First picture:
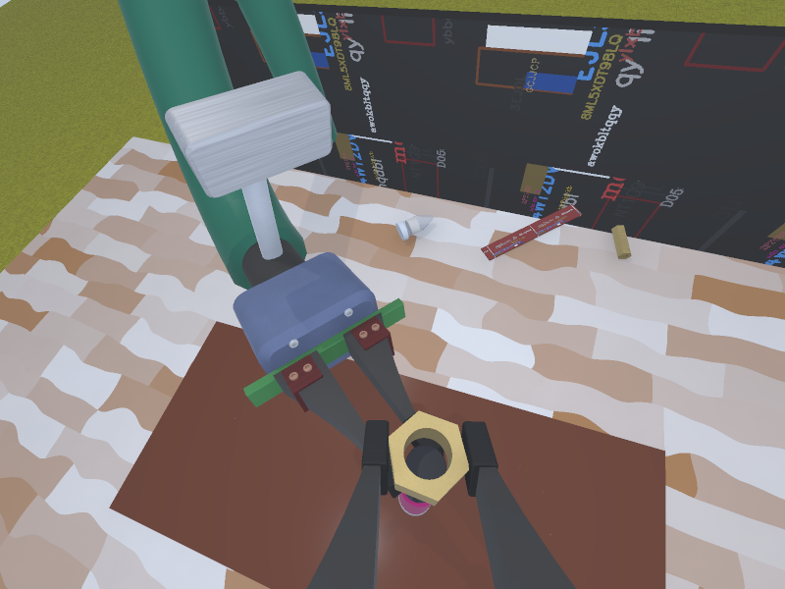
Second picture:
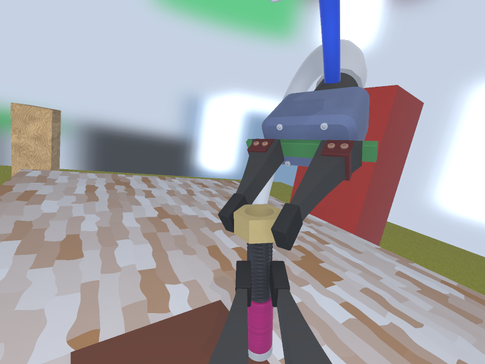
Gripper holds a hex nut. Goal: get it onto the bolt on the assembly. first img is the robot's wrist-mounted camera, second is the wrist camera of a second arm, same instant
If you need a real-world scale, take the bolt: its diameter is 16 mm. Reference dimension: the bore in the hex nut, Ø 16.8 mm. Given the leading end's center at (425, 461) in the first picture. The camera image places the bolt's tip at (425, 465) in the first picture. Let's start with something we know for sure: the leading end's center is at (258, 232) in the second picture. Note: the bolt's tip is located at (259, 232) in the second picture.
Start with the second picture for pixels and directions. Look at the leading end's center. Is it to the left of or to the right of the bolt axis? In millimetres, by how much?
left, 0.6 mm
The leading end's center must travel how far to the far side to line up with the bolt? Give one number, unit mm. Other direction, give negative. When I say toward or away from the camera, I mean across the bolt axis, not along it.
1.5
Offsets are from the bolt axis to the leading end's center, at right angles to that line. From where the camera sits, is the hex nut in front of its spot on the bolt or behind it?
in front
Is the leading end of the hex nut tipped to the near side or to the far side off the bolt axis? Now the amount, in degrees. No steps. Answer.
0°
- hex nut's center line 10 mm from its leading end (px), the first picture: (427, 455)
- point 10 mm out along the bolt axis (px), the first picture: (427, 460)
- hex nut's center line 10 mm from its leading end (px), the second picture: (259, 217)
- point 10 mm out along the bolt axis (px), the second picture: (260, 216)
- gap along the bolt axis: 0.2 mm
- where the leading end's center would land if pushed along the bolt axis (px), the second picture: (258, 233)
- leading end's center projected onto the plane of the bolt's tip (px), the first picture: (425, 461)
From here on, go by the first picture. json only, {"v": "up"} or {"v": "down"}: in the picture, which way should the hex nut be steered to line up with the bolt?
{"v": "down"}
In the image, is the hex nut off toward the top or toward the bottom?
Top
